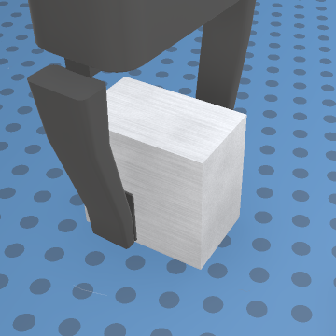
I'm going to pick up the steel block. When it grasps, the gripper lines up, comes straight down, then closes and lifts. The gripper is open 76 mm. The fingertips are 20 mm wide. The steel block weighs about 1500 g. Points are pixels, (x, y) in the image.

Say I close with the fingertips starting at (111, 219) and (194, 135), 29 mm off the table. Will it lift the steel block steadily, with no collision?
Yes
